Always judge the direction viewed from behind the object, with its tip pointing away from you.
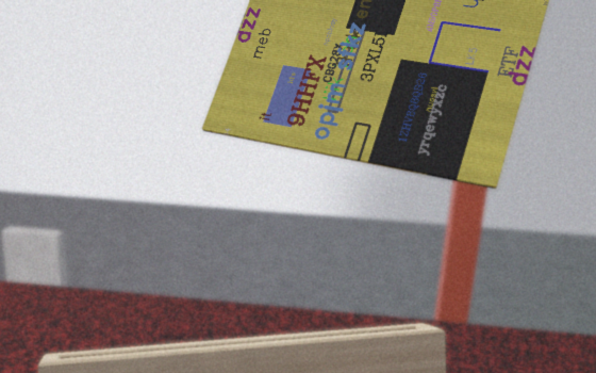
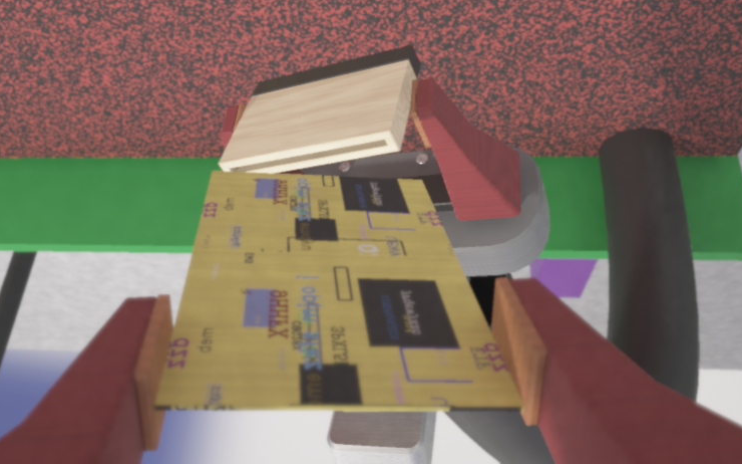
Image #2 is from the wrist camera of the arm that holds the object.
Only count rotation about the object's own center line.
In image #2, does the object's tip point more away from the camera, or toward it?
away
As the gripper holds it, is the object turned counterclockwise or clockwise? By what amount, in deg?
clockwise, 5°
